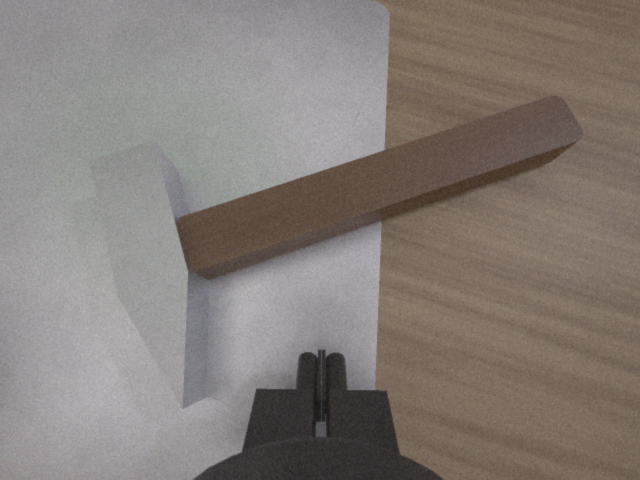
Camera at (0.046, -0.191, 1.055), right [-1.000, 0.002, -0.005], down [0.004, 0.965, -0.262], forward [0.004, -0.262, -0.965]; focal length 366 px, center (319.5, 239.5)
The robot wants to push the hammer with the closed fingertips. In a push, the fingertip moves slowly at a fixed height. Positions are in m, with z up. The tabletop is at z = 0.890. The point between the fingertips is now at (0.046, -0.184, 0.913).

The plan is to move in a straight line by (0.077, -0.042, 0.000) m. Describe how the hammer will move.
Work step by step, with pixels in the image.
The push goes from (321, 359) to (127, 249).
In the image, it goes mostly left.
The center of mass is at (182, 243). Projected to the push's height, it's at (173, 237).
The push's line passes below the center of mass.
Pushing left, below the center of mass, turns it clockwise.
Answer: It slides, and turns clockwise by about 35° (seen from above).

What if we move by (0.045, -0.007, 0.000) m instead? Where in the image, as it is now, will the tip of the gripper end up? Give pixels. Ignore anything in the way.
(201, 340)

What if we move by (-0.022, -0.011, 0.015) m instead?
(387, 325)

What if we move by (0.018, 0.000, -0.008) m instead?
(275, 358)
